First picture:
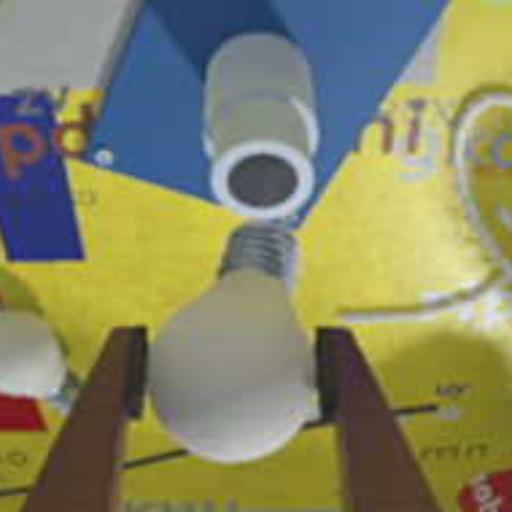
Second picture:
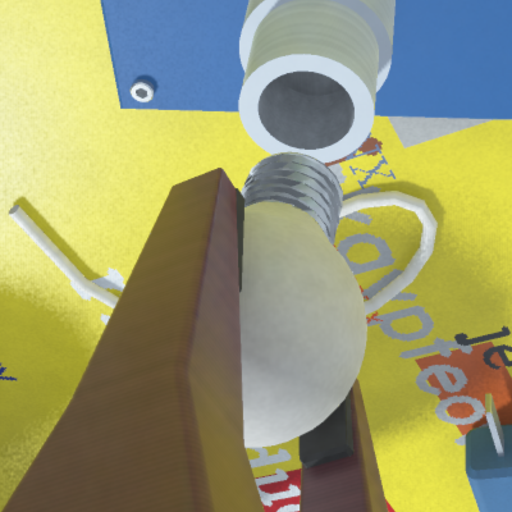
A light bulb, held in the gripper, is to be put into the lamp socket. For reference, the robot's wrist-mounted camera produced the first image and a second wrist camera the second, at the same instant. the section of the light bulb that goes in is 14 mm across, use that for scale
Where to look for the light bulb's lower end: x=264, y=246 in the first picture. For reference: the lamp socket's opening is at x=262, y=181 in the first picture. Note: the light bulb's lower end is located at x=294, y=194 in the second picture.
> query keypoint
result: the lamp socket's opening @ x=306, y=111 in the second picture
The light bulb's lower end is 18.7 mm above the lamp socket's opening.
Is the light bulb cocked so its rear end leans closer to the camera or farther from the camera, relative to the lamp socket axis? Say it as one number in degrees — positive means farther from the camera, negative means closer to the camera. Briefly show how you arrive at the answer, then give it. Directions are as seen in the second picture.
If it were straight, the light bulb would be seen about 42° from end-on
It's seen about 32° from end-on
Its rear end leans 42 - 32 = 10° closer to the camera, so its leading end points farther from the camera
Final answer: -10

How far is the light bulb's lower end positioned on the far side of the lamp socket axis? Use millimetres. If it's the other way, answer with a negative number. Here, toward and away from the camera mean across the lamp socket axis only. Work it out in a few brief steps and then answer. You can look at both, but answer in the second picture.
The second picture: leading end at x=294, y=194, lamp socket at x=306, y=111
The first picture: leading end at x=264, y=246, lamp socket at x=262, y=181
Let g be the gap along the axis, d the offset away from the second picture's camera, and s the offset to the right in the second picture
s ≈ 0.1 mm
In the second picture it looks 11.3 mm out along the axis: 0.61 g + 0.8 d = 11.3
In the first picture it looks 0.0 mm across the axis (right is positive): 0.82 d + 0.58 s = 0.0
Solving: g = 18.6 mm, d = -0.1 mm
Final answer: -0.1
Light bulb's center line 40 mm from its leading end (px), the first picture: x=218, y=425
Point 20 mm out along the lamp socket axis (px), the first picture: x=265, y=251
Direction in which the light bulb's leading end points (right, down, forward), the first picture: [0.19, -0.73, 0.65]
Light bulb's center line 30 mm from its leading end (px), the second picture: x=249, y=326
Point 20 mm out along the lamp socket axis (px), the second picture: x=292, y=200
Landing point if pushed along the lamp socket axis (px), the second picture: x=306, y=111
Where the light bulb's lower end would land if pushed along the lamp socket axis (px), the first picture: x=262, y=181
